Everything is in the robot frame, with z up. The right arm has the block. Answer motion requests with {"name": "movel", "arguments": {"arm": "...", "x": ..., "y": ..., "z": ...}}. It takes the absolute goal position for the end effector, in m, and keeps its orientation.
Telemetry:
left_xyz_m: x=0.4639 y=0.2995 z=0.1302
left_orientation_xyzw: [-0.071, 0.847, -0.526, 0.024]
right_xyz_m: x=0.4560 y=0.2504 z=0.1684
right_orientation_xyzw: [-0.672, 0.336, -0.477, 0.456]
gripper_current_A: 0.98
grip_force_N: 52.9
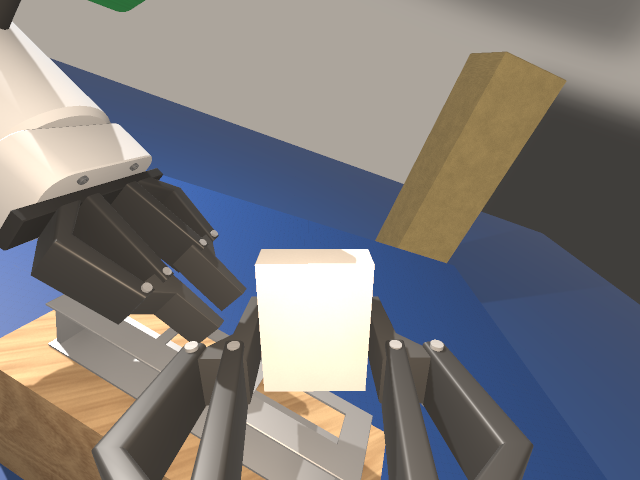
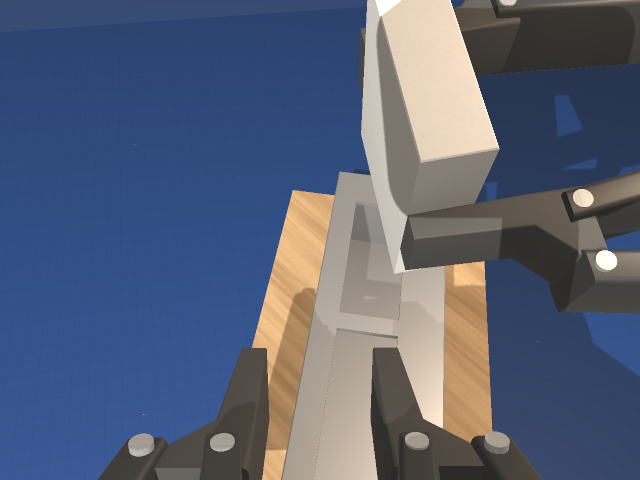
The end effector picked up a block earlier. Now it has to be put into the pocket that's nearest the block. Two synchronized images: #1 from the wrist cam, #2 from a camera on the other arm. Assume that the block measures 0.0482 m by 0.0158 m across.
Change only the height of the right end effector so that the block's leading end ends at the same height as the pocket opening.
{"name": "movel", "arguments": {"arm": "right", "x": 0.4560, "y": 0.2504, "z": 0.1396}}
